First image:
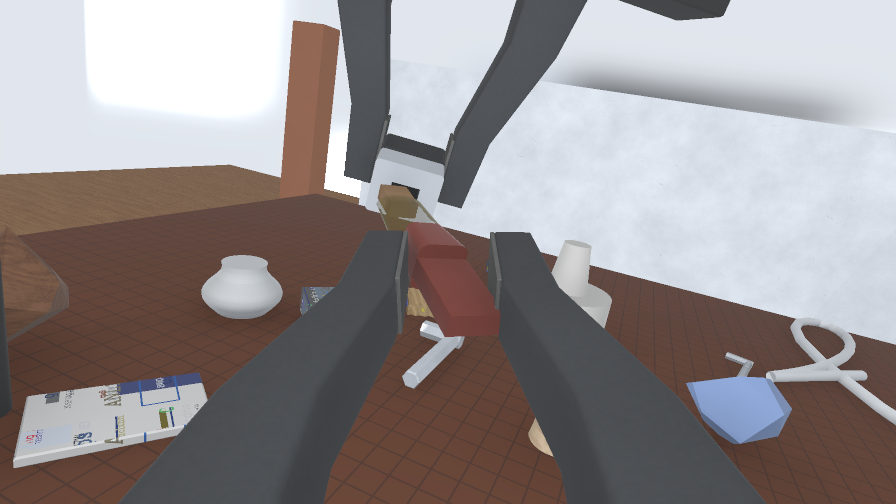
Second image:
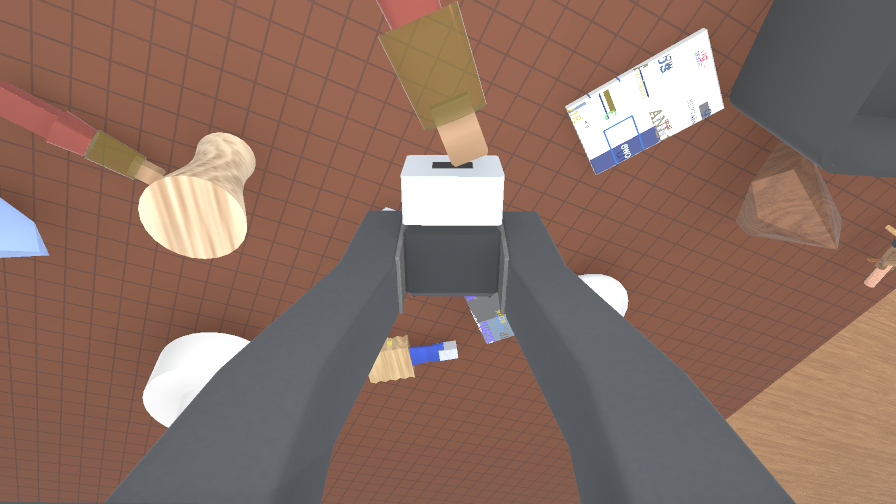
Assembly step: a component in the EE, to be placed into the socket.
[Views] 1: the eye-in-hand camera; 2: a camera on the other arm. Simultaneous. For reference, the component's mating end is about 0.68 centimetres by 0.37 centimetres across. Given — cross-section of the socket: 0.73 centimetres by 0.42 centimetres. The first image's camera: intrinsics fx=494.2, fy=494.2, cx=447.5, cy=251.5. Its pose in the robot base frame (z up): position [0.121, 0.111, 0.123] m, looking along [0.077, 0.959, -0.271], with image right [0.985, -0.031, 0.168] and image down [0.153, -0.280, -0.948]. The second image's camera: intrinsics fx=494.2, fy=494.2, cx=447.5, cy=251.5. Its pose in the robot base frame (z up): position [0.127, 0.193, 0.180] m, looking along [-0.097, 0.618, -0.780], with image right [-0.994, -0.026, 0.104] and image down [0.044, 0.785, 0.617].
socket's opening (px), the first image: (404, 193)
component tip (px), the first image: (391, 191)
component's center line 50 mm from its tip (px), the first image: (469, 314)
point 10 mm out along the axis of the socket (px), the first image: (400, 209)
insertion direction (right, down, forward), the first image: [0.01, -0.49, 0.87]
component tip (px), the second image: (470, 158)
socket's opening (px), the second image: (452, 165)
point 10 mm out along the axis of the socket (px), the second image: (452, 107)
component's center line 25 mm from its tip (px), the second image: (414, 13)
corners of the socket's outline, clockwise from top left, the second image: (432, 161), (472, 162), (473, 168), (431, 168)
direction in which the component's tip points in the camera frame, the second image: [0.37, 0.83, 0.42]
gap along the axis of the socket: 1.3 mm
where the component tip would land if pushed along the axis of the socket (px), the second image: (470, 165)
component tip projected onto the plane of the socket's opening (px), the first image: (391, 189)
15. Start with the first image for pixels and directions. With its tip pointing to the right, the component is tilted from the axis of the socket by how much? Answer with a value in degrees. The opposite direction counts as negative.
-22
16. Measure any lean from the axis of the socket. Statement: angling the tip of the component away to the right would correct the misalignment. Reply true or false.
true
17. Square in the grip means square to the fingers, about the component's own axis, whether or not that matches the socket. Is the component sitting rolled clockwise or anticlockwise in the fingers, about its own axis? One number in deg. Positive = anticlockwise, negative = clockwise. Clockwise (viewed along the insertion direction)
-16
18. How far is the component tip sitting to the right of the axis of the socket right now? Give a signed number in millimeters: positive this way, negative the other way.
-3.2
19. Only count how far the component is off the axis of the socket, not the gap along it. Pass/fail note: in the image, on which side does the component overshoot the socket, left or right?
Left
